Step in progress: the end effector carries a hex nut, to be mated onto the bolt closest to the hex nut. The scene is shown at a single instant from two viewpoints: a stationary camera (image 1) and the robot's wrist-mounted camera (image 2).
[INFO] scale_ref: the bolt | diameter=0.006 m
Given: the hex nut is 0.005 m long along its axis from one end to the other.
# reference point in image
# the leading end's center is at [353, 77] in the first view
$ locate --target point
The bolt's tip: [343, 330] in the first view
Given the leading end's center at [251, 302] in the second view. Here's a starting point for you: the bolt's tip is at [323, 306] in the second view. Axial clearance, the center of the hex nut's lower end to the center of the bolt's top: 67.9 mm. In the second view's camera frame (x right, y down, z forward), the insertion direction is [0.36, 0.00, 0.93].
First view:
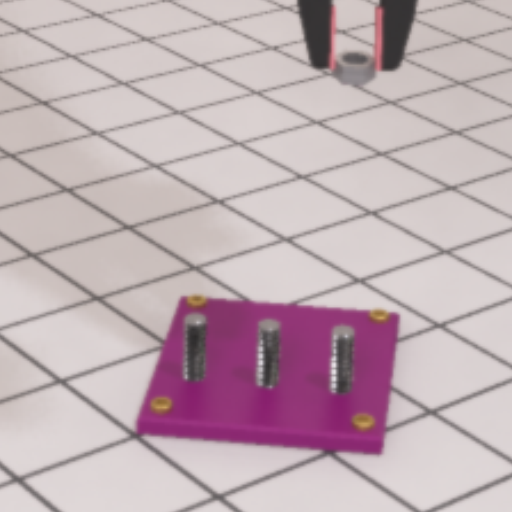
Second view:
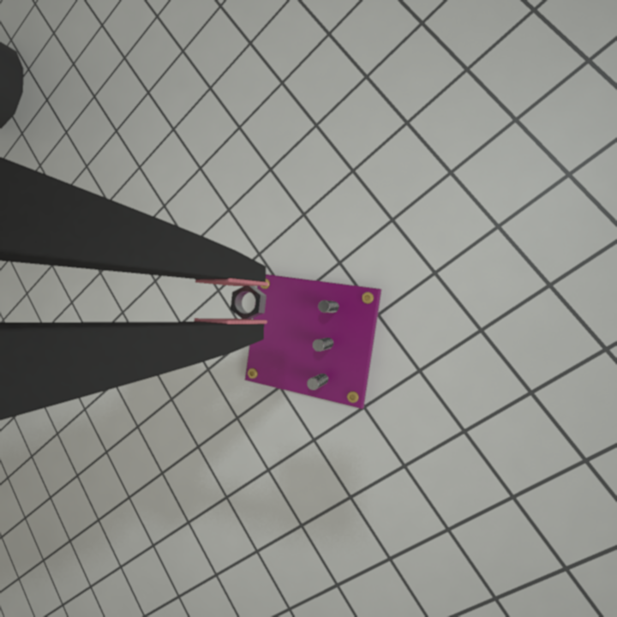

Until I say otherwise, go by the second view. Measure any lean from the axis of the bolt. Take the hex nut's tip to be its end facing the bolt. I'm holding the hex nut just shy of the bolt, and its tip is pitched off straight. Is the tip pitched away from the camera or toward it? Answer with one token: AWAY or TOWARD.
AWAY
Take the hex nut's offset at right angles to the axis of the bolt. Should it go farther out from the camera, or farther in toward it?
Farther in toward the camera, 2 mm.
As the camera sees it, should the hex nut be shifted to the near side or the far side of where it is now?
the near side
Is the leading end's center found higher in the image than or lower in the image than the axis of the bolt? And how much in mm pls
0 mm
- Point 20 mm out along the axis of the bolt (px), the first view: [346, 258]
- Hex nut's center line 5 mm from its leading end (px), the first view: [354, 59]
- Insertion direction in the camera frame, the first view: [-0.04, 0.97, 0.24]
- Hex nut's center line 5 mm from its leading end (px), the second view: [245, 302]
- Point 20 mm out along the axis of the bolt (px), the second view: [309, 305]
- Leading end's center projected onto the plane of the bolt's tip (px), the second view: [319, 306]
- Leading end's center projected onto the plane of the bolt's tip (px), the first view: [342, 326]
